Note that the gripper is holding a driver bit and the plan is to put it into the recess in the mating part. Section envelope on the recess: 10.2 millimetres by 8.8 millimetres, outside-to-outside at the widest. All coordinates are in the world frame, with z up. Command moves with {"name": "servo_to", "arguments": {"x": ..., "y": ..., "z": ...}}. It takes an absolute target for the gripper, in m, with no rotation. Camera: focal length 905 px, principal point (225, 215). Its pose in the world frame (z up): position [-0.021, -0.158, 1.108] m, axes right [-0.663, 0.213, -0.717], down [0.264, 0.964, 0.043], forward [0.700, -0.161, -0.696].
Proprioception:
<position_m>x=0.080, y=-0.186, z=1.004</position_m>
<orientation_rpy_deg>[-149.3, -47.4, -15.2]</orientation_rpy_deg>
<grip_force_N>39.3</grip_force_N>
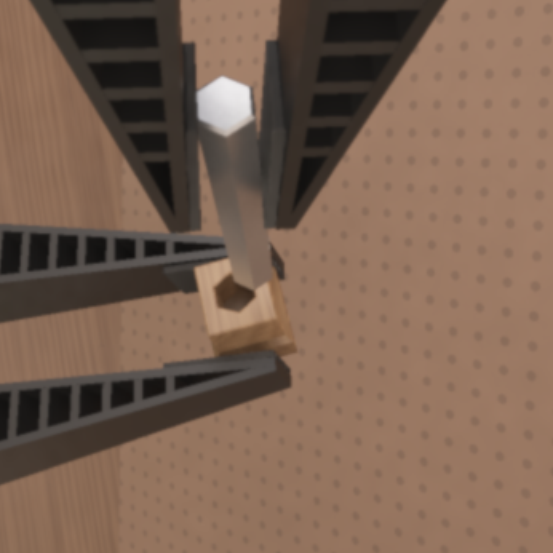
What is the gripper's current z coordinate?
1.004

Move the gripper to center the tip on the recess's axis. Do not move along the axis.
{"name": "servo_to", "arguments": {"x": 0.086, "y": -0.189, "z": 1.007}}

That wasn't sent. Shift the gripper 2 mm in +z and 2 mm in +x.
{"name": "servo_to", "arguments": {"x": 0.082, "y": -0.186, "z": 1.006}}
